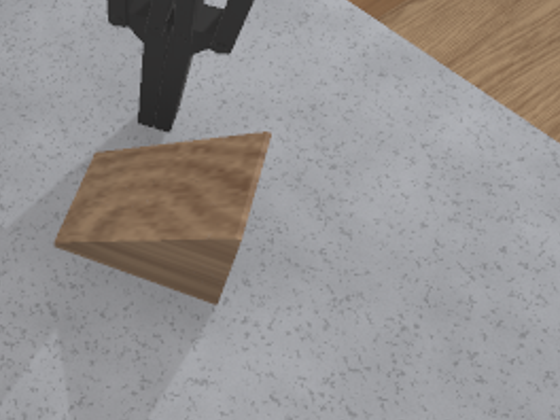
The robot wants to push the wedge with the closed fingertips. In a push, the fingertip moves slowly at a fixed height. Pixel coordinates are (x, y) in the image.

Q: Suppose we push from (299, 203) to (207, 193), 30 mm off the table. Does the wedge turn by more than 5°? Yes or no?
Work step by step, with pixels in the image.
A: In the image, it goes mostly left.
The center of mass is at (180, 211). Projected to the push's height, it's at (184, 191).
The push's line passes through the center of mass.
Pushing left, through the center of mass, slides it with almost no turn.
Answer: No
